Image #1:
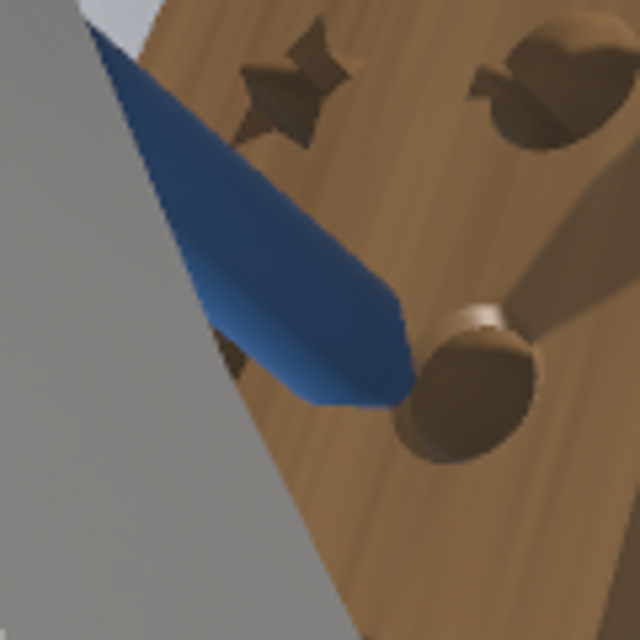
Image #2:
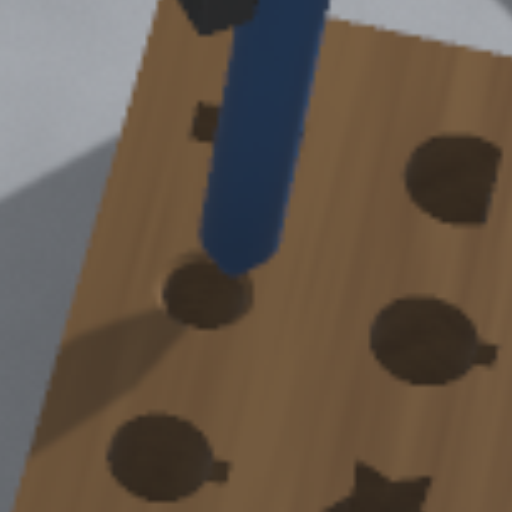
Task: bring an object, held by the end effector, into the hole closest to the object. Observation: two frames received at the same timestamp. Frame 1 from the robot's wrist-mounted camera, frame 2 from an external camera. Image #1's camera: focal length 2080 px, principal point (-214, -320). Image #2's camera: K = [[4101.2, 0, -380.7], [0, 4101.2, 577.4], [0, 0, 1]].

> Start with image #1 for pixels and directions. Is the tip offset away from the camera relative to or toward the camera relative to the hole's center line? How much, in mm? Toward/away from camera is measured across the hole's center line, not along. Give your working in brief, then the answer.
Image #1: tip at (392, 383), hole at (464, 383)
Image #2: tip at (234, 264), hole at (204, 290)
Let g be the gap along the axis, d the offset away from image #1's camera, and s the offset downward in image #1
s ≈ 3.6 mm
In image #1 it looks 3.8 mm out along the axis: 0.71 g + 0.71 d - 0.01 s = 3.8
In image #2 it looks 4.2 mm out along the axis: 0.58 g - 0.42 d + 0.69 s = 4.2
Solving: g = 4.0 mm, d = 1.4 mm
Answer: Away, 1.4 mm
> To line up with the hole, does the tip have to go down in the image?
No
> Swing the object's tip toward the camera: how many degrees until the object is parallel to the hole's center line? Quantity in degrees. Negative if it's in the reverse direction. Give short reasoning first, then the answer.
If it were straight, the object would be seen about 46° from end-on
It's seen about 46° from end-on
Its tail end leans 46 - 46 = 0°
Answer: 0
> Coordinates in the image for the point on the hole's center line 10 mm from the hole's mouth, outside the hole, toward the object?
(387, 314)
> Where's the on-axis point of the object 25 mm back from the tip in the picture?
(188, 208)
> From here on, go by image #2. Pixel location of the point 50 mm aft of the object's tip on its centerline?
(280, 23)
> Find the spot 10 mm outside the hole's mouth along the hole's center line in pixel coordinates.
(213, 247)
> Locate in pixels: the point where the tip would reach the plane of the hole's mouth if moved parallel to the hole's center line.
(230, 280)
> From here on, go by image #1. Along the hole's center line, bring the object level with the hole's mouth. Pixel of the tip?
(422, 409)
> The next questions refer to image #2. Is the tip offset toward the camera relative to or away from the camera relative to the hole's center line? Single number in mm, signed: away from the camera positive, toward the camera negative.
2.4
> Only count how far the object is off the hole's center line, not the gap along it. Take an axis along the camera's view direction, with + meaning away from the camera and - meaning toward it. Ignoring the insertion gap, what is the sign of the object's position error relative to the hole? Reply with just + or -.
+
